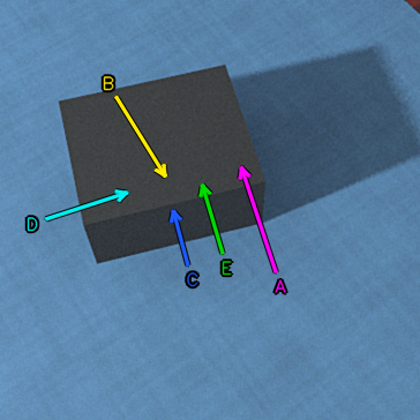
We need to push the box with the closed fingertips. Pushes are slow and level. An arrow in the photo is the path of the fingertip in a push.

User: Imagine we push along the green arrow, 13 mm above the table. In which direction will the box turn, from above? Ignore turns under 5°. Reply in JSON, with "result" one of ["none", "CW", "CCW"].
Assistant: {"result": "CCW"}
